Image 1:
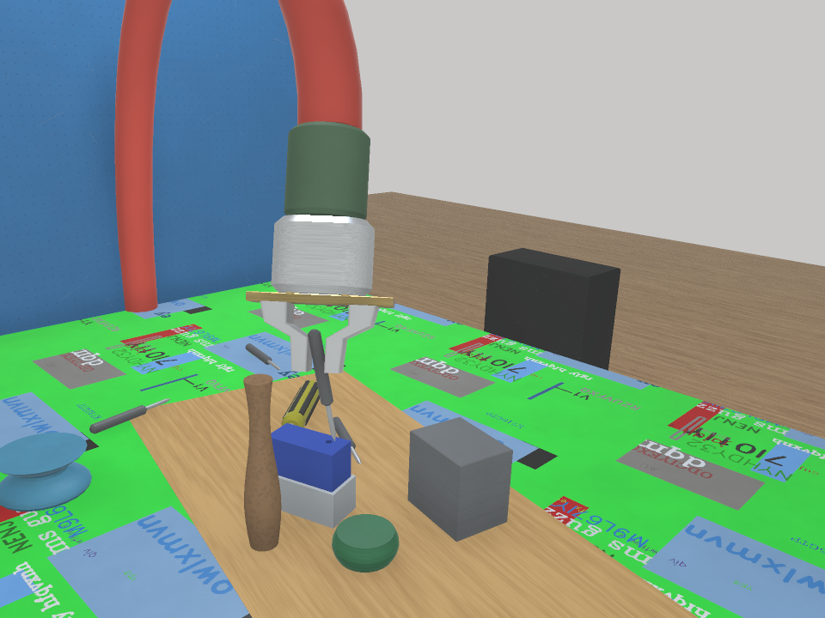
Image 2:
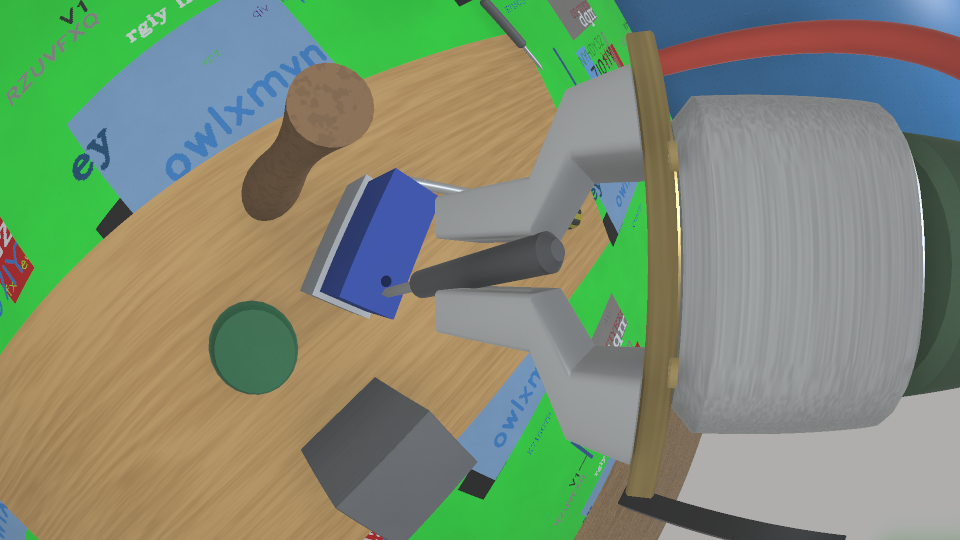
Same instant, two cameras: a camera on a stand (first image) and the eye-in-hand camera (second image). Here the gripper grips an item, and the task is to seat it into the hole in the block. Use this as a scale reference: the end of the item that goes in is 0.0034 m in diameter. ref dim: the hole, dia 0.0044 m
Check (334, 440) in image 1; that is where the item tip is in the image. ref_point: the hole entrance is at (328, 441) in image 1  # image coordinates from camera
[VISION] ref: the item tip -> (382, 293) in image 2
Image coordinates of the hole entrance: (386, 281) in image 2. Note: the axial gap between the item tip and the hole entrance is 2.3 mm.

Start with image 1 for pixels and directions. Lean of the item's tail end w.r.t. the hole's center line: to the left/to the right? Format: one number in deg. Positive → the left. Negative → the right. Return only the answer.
+10
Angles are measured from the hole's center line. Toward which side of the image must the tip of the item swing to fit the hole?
Left
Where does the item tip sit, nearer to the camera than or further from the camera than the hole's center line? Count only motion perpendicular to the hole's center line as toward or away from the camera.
nearer
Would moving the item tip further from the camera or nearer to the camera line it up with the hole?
further
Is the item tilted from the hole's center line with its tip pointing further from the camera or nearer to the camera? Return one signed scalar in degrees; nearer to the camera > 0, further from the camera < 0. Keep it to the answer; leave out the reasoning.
+1
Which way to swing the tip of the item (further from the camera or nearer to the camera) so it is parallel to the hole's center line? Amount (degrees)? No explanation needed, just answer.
further, 1°
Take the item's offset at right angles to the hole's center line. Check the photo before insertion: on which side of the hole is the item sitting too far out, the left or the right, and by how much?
The right, 3.9 mm
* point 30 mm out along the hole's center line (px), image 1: (328, 400)
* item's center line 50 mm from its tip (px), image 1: (321, 370)
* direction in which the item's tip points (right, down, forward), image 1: [0.14, 0.94, 0.30]
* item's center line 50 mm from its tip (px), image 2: (467, 272)
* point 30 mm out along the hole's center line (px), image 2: (430, 285)
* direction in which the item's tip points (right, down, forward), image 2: [-0.63, 0.17, 0.75]
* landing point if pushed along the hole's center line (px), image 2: (379, 293)
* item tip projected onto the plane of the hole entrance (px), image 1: (334, 444)
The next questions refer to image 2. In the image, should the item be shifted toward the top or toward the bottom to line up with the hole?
Toward the top
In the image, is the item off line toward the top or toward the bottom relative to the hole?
Toward the bottom
